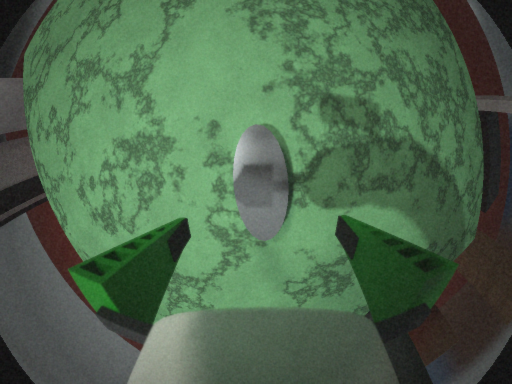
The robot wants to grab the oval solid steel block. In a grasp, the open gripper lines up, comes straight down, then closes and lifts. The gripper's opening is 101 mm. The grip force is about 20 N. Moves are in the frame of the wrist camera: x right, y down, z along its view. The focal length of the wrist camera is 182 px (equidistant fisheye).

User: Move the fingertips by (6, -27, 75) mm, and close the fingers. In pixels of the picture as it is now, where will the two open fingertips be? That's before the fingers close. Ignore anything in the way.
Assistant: (218, 189) and (312, 188)

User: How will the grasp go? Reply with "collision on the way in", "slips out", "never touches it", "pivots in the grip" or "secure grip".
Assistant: secure grip

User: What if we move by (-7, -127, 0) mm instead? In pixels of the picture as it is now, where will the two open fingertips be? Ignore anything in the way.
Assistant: (191, 67) and (315, 62)

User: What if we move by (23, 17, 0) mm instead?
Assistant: (223, 253) and (361, 246)

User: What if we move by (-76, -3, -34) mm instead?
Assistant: (81, 223) and (211, 235)

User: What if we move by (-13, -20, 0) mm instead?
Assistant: (172, 198) and (320, 196)
